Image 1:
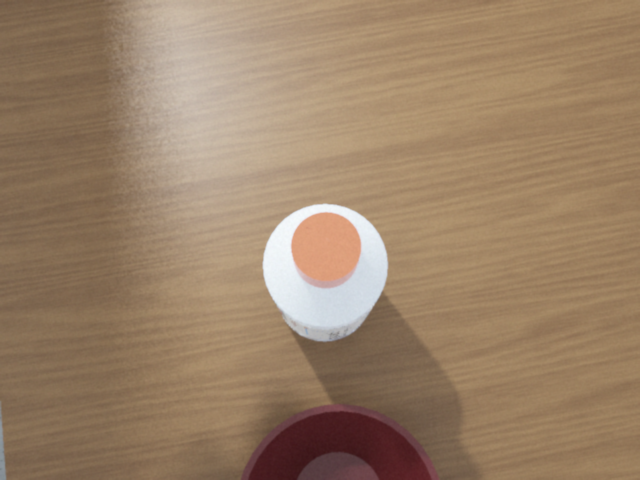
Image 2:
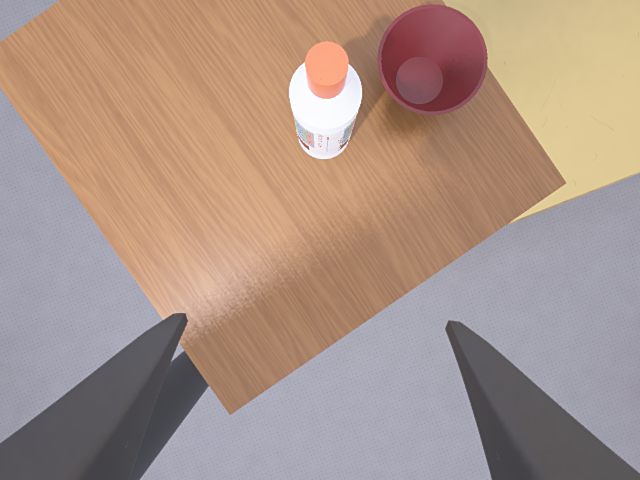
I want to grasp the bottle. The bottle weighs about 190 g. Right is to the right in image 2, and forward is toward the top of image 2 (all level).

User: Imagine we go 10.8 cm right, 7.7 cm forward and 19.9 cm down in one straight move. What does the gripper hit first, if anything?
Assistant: Nothing
